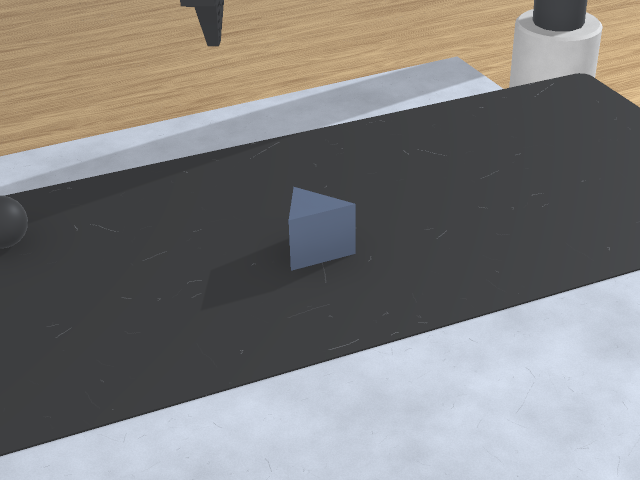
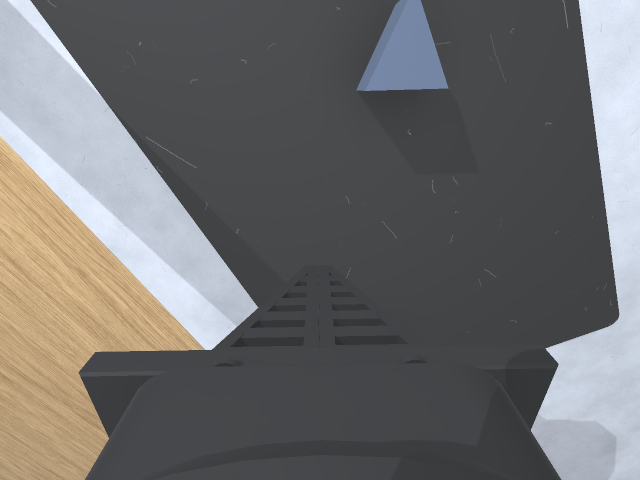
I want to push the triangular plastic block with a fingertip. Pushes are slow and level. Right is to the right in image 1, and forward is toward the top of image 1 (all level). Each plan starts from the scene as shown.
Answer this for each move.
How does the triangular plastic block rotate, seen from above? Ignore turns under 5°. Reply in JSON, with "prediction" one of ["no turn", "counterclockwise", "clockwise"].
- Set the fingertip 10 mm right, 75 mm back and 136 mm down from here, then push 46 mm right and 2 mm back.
{"prediction": "counterclockwise"}
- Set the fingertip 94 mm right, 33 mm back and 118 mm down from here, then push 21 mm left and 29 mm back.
{"prediction": "clockwise"}
